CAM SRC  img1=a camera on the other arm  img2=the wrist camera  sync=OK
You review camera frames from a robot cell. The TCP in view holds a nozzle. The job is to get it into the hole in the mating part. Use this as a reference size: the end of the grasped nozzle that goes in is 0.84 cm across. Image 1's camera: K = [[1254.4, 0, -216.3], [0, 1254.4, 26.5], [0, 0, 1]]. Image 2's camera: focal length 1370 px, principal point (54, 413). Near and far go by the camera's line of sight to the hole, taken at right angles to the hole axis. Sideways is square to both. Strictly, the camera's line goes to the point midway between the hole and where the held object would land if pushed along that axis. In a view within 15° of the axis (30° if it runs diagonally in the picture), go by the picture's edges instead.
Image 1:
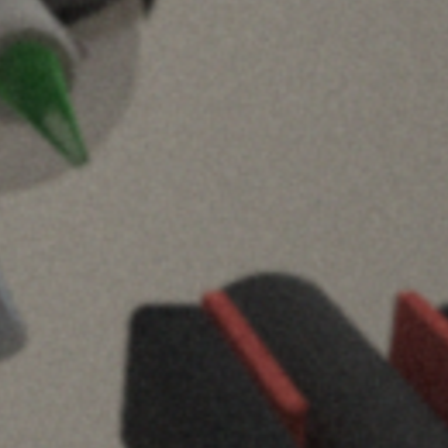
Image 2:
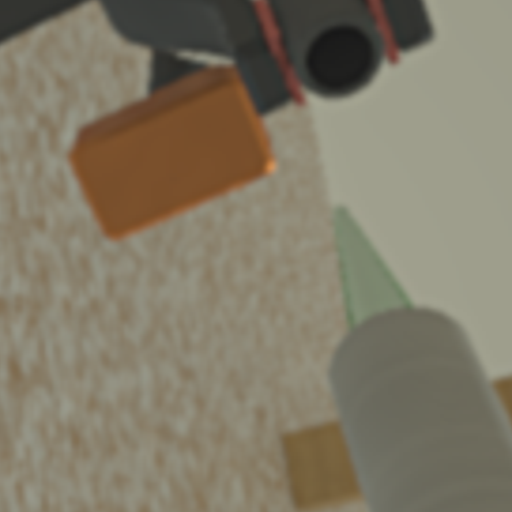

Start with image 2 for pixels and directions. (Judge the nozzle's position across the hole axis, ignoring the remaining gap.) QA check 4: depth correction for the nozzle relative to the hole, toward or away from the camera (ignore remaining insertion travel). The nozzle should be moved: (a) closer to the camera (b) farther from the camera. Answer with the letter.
a
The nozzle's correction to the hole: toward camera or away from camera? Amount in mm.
Toward camera, 2.6 mm.
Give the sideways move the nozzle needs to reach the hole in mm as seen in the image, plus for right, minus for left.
+6.9 mm
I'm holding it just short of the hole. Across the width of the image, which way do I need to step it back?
To the right.
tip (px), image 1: (80, 161)
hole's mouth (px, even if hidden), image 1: (262, 341)
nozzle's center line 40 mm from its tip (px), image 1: (11, 52)
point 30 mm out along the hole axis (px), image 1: (150, 191)
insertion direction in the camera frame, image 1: [0.00, 0.25, -0.97]
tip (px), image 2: (339, 212)
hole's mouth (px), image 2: (339, 57)
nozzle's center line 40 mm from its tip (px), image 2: (423, 425)
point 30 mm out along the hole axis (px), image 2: (388, 163)
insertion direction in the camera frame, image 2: [-0.02, -0.60, 0.80]
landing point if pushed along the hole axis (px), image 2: (296, 98)
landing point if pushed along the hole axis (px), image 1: (174, 308)
